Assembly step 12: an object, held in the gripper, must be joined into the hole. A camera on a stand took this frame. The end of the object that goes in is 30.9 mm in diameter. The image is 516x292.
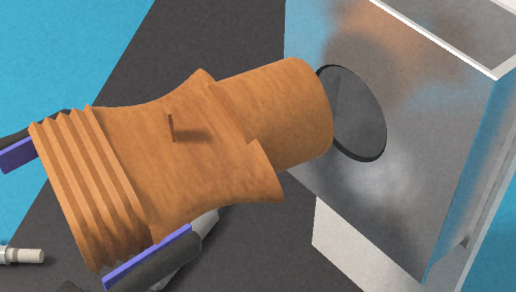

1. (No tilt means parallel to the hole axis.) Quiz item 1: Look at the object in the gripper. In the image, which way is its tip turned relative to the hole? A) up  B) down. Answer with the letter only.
B
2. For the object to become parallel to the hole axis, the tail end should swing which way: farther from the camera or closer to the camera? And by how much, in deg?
Closer, 9°
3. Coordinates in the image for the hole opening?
(347, 115)
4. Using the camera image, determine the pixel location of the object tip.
(308, 105)
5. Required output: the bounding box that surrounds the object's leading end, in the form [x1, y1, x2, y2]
[286, 58, 333, 151]
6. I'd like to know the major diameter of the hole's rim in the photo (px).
101 px
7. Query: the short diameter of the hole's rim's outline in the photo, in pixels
58 px
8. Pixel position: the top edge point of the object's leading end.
(291, 60)
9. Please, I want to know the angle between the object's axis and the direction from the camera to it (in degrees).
67°
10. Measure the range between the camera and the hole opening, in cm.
21.2 cm
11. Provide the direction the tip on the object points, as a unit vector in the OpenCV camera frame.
[0.88, -0.38, 0.28]
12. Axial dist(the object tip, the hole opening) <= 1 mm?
No
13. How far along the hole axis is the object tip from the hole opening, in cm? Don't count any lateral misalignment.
1.1 cm
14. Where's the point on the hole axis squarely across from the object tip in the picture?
(321, 131)
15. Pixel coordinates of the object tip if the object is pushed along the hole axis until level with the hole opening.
(334, 90)
